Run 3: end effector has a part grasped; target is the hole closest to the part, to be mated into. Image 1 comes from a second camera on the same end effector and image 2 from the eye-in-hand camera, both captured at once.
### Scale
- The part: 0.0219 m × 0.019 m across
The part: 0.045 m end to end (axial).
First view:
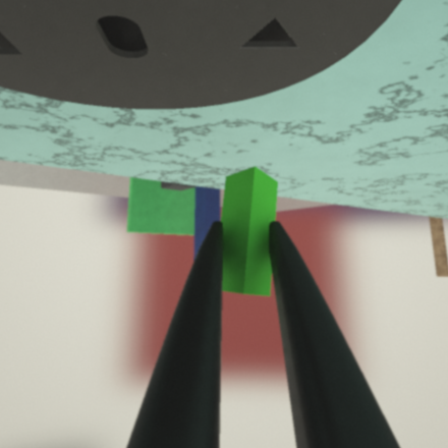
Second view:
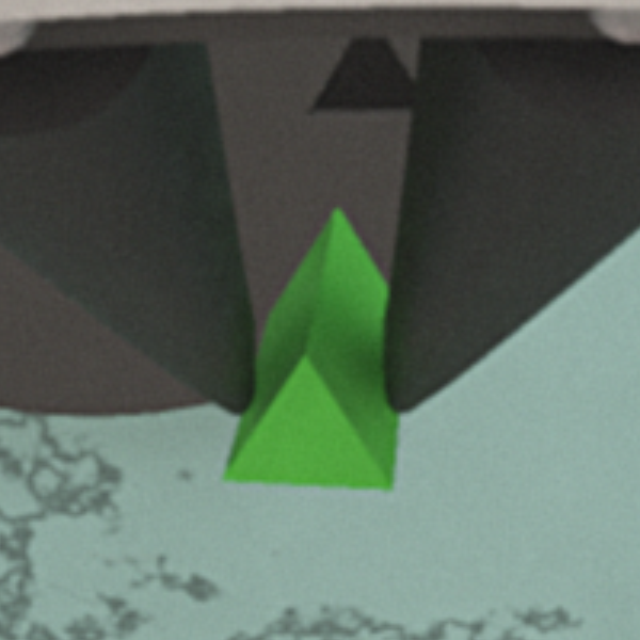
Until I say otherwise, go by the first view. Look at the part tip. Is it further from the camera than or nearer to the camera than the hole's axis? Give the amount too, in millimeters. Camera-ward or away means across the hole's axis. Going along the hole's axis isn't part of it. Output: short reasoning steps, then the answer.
The first view: tip at (252, 175), hole at (271, 39)
The second view: tip at (338, 282), hole at (370, 80)
Let g be the gap along the axis, d the offset away from the first view's camera, and s the offset to the right in the first view
s ≈ -8.6 mm
In the first view it looks 51.7 mm out along the axis: 0.86 g + 0.52 d + 0.02 s = 51.7
In the second view it looks 30.1 mm out along the axis: 0.35 g + 0.93 d + 0.03 s = 30.1
Solving: g = 52.5 mm, d = 12.9 mm
Final answer: 12.9 mm further
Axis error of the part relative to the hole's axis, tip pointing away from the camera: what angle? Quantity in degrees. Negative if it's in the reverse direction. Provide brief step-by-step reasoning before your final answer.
If it were straight, the part would be seen about 78° from end-on
It's seen about 74° from end-on
Its tail end leans 78 - 74 = 4° nearer to the camera, so its tip points further from the camera
Final answer: +4
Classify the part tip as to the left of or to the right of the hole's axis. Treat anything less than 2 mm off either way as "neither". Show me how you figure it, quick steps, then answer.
Tip at (252, 175), hole at (271, 39)
Gap along the axis ≈ 53.1 mm
Pushed straight in, it lands at (250, 55)
Its miss has a component of 20.7 px to the left
Scale that way ≈ 2.4 px/mm
Offset = 20.7 / 2.4 = 8.6 mm
Final answer: Left
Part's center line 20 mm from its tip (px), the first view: (248, 224)
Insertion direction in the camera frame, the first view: [0.00, -0.97, 0.25]
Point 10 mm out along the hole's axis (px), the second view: (372, 100)
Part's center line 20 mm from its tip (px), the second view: (325, 345)
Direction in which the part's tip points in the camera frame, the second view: [0.16, -0.50, 0.85]
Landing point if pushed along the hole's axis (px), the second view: (331, 145)
